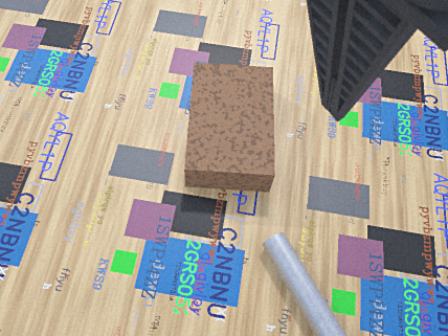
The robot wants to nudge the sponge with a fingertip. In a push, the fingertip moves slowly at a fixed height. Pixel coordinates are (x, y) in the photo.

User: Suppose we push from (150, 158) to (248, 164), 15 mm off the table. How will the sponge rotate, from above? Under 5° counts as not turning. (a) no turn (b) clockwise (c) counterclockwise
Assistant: c
